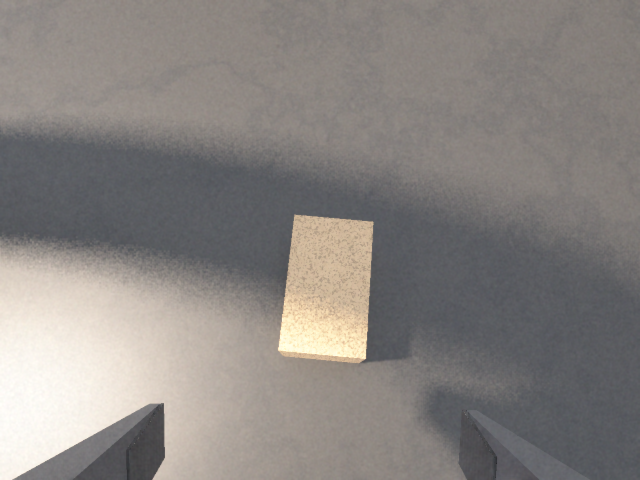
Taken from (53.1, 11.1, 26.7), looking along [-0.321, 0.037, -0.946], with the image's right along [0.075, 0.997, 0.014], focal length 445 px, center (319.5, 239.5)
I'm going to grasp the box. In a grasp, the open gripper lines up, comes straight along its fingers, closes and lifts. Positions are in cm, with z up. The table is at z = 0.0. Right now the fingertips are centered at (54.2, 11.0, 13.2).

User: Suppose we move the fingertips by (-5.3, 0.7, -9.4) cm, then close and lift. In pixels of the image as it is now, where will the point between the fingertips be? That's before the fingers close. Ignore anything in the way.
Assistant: (318, 304)

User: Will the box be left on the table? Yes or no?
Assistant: No
